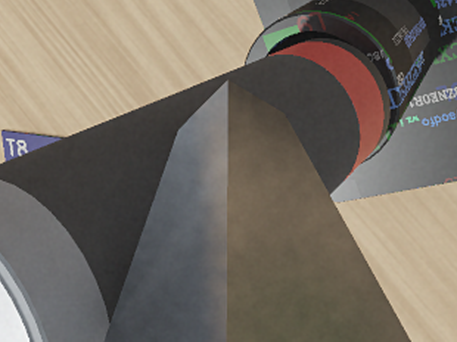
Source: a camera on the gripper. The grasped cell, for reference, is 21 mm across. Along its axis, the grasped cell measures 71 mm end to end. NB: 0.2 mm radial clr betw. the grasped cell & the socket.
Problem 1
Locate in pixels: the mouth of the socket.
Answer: (316, 93)
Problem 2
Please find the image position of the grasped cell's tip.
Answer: (327, 101)
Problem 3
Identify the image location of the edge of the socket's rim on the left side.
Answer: (257, 84)
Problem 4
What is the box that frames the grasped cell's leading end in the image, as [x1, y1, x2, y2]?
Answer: [270, 38, 390, 164]
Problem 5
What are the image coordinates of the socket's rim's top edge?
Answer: (317, 31)
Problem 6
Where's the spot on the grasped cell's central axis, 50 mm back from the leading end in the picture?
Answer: (131, 230)
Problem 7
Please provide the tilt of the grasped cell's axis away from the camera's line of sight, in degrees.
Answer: 26.3°
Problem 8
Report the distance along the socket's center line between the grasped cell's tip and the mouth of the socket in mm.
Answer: 2 mm
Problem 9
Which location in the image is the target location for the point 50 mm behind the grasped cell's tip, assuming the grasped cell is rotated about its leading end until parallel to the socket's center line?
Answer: (166, 276)
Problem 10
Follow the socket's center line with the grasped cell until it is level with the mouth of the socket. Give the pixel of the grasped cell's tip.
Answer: (331, 97)
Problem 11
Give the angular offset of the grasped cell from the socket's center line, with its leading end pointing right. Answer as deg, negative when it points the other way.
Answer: 4.4
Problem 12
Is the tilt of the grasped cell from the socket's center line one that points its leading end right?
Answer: Yes
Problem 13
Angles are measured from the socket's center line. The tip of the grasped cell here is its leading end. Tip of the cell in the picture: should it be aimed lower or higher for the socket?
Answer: higher
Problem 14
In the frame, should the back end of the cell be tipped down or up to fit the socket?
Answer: down
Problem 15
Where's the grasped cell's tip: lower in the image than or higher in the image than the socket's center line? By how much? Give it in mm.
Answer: 0 mm
